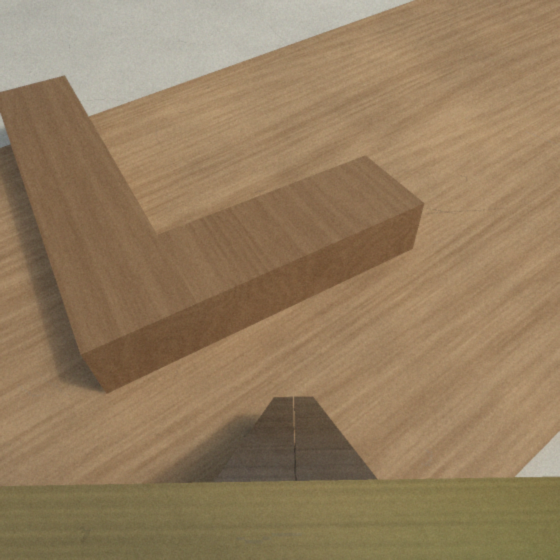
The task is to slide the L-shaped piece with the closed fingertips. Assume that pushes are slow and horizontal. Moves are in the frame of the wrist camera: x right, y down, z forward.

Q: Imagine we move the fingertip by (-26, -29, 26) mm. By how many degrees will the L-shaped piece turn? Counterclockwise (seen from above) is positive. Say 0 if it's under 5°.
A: 0

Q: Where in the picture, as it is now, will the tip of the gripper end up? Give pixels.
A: (198, 288)

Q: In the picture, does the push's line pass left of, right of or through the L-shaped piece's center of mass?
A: Through it

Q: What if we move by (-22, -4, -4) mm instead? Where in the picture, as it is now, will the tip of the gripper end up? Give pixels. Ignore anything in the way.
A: (192, 408)

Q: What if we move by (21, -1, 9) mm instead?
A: (378, 406)
